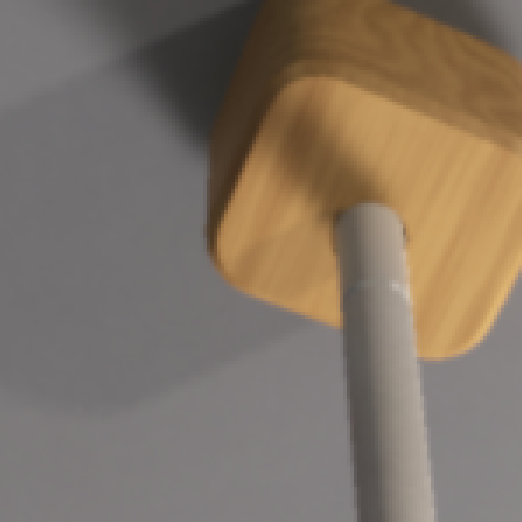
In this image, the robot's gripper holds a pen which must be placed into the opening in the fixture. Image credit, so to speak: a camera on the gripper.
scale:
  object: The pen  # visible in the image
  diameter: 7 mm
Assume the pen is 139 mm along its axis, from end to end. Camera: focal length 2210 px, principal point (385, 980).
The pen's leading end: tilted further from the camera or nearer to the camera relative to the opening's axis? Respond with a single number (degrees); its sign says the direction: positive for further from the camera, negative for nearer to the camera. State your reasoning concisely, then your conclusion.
If it were straight, the pen would be seen about 27° from end-on
It's seen about 36° from end-on
Its rear end leans 36 - 27 = 9° further from the camera, so its leading end points nearer to the camera
=> -9

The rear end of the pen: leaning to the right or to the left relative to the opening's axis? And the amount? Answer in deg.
1° right

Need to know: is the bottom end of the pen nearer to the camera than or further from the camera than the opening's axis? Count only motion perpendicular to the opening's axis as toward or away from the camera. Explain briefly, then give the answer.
Leading end at (368, 226), opening at (369, 239)
Gap along the axis ≈ 0.5 mm
Pushed straight in, it lands at (368, 224)
Its miss has a component of 15.4 px nearer to the camera
Scale that way ≈ 9.12 px/mm
Offset = 15.4 / 9.12 = 1.7 mm
=> nearer
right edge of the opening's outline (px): (407, 236)
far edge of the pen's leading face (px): (369, 247)
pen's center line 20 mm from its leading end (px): (380, 355)
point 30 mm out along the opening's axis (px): (379, 395)
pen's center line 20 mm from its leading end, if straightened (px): (375, 327)
